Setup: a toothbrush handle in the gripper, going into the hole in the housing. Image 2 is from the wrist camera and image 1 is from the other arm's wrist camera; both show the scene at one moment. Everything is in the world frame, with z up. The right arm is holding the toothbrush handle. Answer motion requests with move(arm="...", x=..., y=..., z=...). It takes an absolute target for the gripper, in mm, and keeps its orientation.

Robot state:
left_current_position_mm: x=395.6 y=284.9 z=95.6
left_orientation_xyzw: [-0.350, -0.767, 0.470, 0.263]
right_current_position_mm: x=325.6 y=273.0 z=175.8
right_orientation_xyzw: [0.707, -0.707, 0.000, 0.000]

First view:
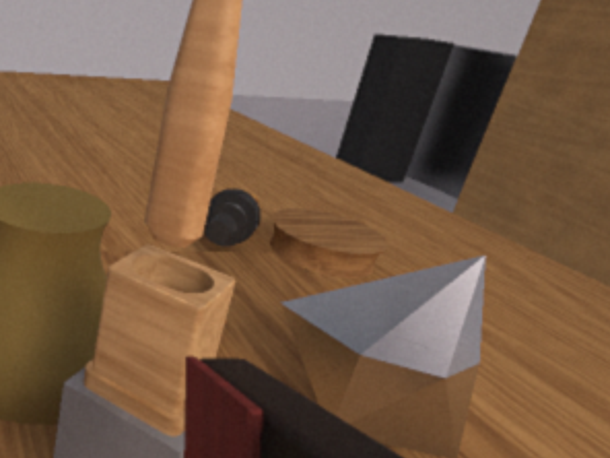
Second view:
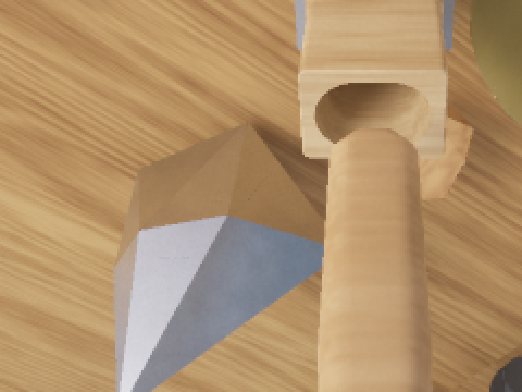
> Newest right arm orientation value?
[0.707, -0.707, 0.000, 0.000]
